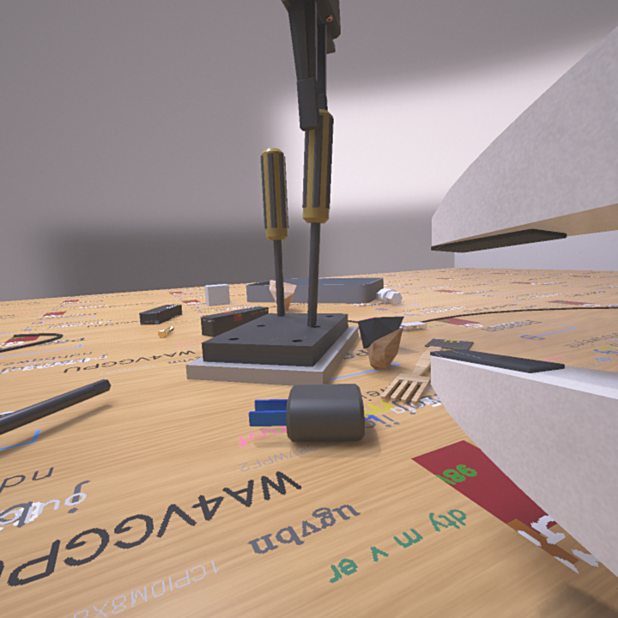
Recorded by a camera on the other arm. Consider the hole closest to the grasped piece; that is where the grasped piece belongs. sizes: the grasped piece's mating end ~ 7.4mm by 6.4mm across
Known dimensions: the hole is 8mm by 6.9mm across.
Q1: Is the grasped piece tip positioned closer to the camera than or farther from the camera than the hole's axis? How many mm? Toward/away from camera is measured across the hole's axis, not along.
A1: Hard to tell from this view: probably between 13.0 mm closer and 4.0 mm farther. A closer look or another angle would help.
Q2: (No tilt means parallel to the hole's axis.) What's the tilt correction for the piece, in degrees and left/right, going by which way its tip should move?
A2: 4° right
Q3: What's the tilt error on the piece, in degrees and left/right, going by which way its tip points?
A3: 4° left
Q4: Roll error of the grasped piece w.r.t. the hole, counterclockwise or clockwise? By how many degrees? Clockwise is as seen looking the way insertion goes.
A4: Hard to tell from this view: somewhere between 22° clockwise and 26° counterclockwise. I'd look again from closer, or from another side.
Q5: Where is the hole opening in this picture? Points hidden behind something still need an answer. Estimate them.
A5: [316, 326]
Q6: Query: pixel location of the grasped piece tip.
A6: [311, 325]
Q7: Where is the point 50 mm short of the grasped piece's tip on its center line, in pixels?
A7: [314, 259]
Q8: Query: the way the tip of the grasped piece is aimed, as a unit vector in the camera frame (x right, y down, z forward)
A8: [-0.04, 0.99, 0.15]
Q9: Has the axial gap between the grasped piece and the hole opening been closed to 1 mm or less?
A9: yes
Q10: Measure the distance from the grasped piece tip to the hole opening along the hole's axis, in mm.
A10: 0.6 mm
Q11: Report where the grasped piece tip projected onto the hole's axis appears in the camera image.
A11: [316, 325]
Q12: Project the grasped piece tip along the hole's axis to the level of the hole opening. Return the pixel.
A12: [311, 326]
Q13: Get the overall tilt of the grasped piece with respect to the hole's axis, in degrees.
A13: 4°
